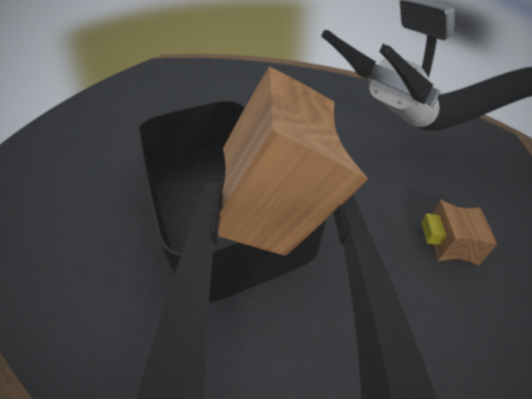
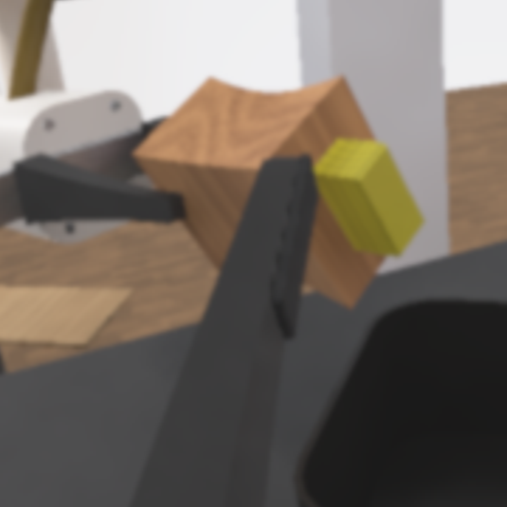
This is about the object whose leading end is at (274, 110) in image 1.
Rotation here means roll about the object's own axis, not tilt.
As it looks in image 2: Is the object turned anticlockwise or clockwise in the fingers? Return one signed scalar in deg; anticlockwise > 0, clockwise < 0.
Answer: 27
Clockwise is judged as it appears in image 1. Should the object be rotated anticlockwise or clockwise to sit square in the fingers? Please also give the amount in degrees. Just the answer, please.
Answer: Anticlockwise, 27 deg
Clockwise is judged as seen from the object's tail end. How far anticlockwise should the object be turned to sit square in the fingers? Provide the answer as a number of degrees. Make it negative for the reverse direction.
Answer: 27
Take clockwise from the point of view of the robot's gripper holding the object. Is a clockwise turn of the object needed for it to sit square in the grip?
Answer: No
